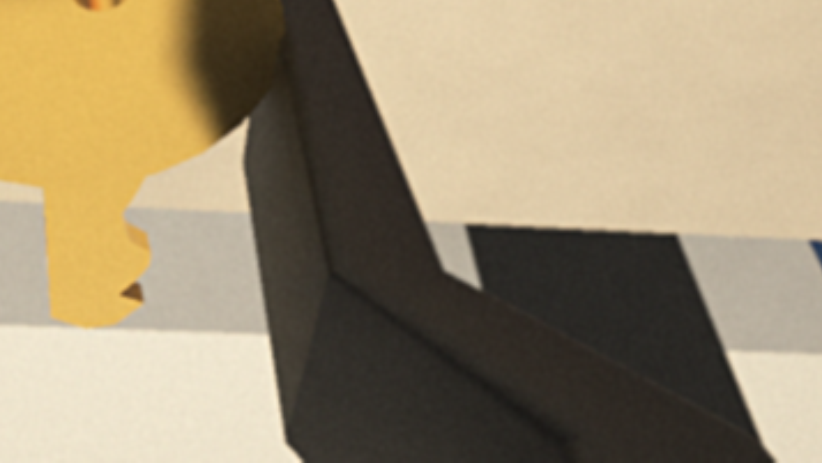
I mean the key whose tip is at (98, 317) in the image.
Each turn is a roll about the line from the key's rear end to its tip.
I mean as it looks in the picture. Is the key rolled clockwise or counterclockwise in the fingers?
counterclockwise
